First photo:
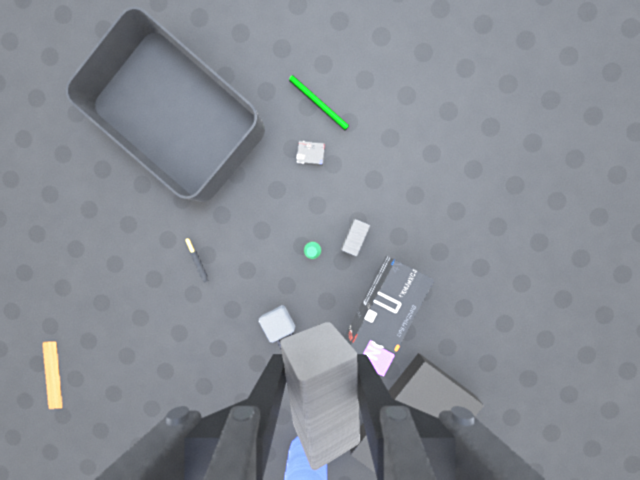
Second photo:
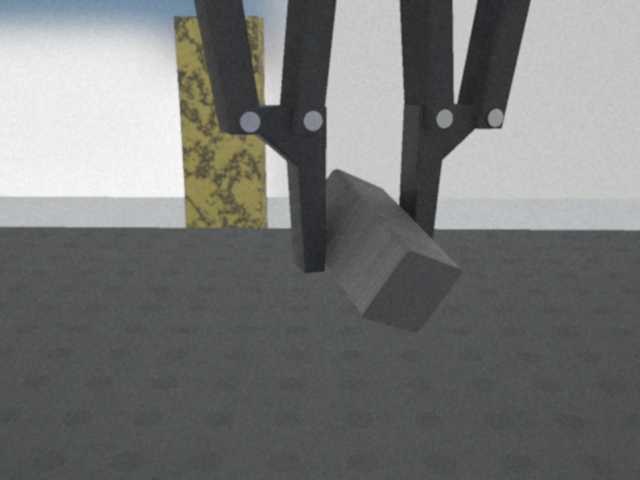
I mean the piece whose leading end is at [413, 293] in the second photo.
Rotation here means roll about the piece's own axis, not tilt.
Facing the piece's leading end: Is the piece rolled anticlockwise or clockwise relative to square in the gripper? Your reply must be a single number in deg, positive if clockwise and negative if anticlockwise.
26

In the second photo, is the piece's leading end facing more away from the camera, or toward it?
toward

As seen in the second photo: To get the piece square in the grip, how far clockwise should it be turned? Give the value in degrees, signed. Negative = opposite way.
-26
